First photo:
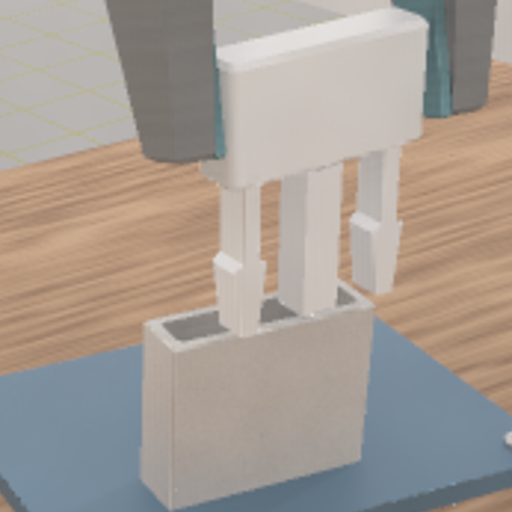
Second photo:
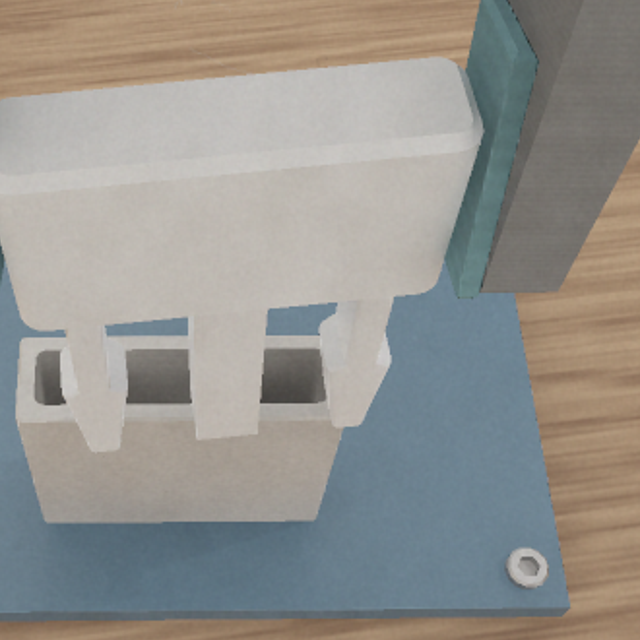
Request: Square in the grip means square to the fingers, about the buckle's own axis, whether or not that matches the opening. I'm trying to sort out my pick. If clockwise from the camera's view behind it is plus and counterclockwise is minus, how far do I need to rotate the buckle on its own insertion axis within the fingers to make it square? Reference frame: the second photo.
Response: 5°
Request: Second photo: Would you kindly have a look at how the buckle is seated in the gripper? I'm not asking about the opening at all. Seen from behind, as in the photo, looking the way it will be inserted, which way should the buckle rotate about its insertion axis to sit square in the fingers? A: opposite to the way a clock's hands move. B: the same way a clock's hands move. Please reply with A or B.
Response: B
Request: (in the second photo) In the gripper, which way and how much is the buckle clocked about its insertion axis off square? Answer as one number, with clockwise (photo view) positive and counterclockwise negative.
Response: -5°
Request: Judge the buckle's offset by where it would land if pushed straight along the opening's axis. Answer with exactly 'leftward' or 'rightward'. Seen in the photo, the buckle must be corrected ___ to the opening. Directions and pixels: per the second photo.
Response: leftward
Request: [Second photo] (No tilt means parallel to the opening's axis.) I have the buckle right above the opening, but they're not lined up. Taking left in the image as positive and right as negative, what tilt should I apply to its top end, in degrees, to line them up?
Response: -2°
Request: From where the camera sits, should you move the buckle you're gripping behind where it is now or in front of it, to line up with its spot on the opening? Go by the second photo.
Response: Behind
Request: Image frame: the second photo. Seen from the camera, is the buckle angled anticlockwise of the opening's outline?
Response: Yes
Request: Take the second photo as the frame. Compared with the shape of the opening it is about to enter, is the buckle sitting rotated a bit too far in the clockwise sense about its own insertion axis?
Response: No
